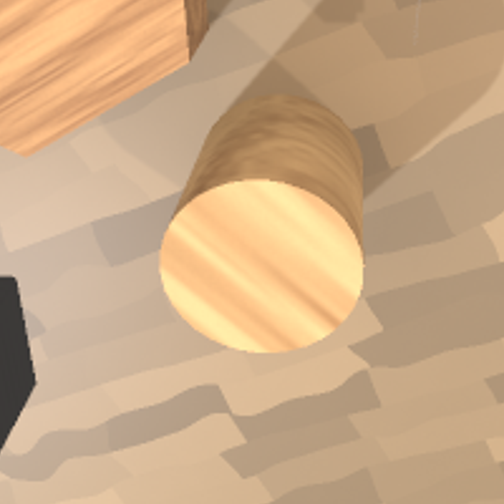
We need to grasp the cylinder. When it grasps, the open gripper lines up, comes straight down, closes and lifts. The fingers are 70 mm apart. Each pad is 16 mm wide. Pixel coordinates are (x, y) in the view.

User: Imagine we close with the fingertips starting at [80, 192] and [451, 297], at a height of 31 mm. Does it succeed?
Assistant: Yes
